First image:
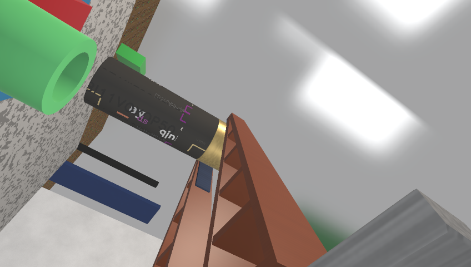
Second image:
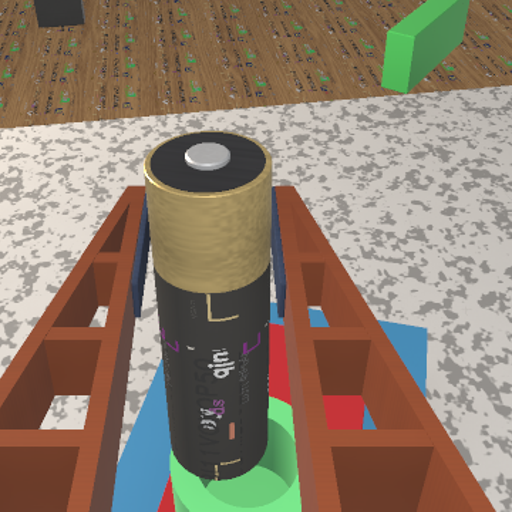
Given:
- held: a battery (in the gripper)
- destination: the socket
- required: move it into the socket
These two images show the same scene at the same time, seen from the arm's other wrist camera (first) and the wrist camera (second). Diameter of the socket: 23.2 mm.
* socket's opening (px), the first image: (71, 77)
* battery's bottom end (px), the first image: (97, 79)
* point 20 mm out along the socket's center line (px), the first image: (118, 103)
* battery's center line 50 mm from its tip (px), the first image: (205, 137)
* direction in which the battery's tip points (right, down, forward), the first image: [-0.83, -0.47, -0.30]
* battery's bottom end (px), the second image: (219, 437)
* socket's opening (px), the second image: (247, 457)
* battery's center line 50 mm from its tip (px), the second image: (211, 256)
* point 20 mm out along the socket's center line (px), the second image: (246, 401)
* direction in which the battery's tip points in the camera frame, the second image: [0.03, 0.85, 0.53]
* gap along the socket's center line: 9.3 mm
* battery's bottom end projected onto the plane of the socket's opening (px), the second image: (220, 462)
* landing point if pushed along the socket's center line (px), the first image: (74, 66)
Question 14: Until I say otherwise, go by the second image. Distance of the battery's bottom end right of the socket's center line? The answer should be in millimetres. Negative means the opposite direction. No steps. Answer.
-6.0
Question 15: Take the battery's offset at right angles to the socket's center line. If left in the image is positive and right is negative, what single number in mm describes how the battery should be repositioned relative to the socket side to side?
-6.0 mm
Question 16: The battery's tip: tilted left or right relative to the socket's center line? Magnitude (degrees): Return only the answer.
0 degrees
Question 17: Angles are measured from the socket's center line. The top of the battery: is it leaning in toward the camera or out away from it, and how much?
Out away from the camera, 3 degrees
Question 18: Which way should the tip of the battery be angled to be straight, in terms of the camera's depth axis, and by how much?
Away from the camera, 3°
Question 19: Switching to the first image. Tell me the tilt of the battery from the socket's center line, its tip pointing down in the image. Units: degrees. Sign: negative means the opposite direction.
1
